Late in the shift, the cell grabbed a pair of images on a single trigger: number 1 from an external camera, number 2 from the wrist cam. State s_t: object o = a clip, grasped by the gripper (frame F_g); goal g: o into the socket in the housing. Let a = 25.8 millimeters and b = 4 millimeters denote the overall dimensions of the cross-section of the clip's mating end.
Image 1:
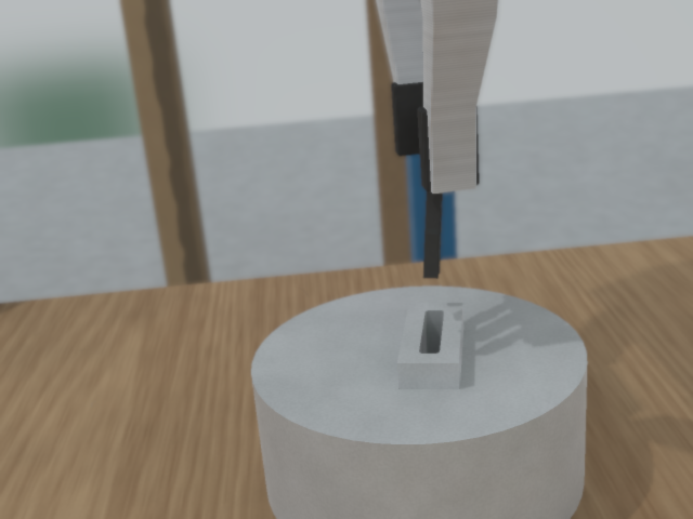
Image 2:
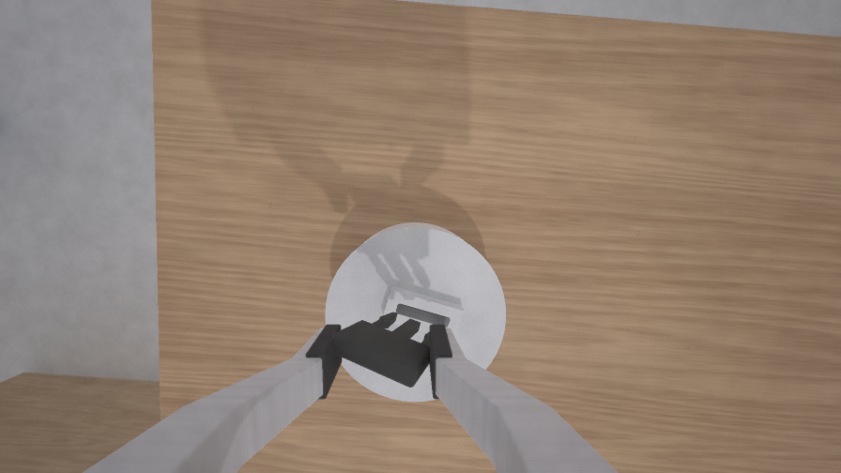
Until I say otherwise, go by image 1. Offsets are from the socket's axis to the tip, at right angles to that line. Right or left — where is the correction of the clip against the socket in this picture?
Left

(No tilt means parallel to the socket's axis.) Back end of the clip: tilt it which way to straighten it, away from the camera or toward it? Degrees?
Toward the camera, 19°

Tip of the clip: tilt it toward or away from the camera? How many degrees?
Away, 19°

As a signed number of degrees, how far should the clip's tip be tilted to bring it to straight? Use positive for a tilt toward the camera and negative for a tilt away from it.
-19°

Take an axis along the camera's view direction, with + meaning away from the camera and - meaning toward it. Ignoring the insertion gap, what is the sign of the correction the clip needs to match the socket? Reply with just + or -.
-

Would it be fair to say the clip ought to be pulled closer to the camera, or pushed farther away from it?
pulled

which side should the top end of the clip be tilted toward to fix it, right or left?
left

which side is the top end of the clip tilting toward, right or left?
right
